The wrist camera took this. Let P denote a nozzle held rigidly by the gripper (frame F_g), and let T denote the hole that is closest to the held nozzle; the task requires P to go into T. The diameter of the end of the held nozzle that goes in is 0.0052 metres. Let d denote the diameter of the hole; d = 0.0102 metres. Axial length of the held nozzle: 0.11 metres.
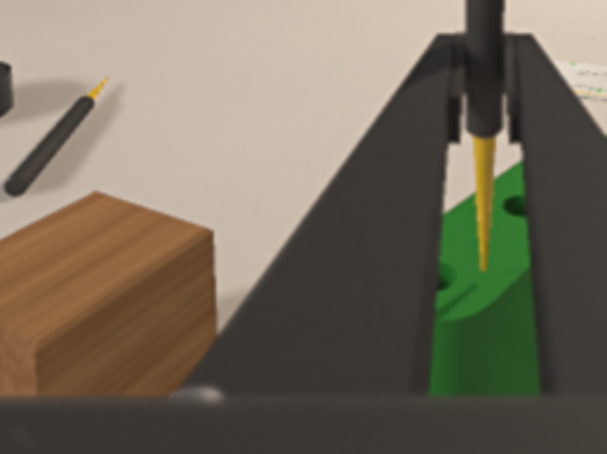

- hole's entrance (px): (433, 276)
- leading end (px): (484, 269)
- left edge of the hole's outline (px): (409, 277)
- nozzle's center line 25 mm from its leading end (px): (484, 165)
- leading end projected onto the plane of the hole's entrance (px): (484, 279)
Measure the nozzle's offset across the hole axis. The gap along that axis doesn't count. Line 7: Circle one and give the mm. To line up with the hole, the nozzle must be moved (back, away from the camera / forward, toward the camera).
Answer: Back, away from the camera, 1.5 mm
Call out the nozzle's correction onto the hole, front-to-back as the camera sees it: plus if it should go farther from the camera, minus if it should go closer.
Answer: +1.5 mm
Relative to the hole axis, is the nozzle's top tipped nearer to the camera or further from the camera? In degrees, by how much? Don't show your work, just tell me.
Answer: 9° nearer
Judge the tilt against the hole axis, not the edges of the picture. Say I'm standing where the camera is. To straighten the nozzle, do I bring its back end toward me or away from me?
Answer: Away
